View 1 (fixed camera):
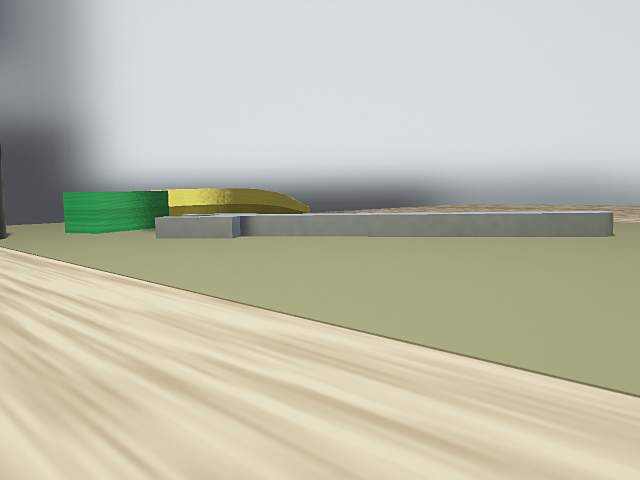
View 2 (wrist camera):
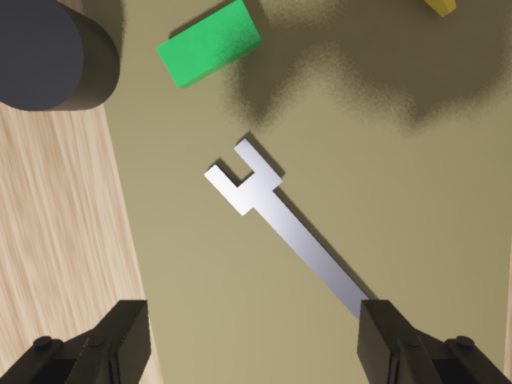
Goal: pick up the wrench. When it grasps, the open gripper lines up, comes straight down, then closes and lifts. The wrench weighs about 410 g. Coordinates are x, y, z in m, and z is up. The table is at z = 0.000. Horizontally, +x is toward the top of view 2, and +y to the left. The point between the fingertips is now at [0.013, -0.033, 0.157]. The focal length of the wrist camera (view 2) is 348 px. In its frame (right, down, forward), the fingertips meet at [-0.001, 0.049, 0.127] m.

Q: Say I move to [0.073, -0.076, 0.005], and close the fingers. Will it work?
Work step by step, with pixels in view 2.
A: Open fingertips: [261, 132] and [362, 132]
Their height above the table: 0.005 m
Way in: a finger hits the wrench at [253, 147].
Answer: No

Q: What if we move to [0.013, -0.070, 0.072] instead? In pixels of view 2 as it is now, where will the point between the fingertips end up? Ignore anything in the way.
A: [316, 240]

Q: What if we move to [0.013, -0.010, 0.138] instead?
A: [198, 299]
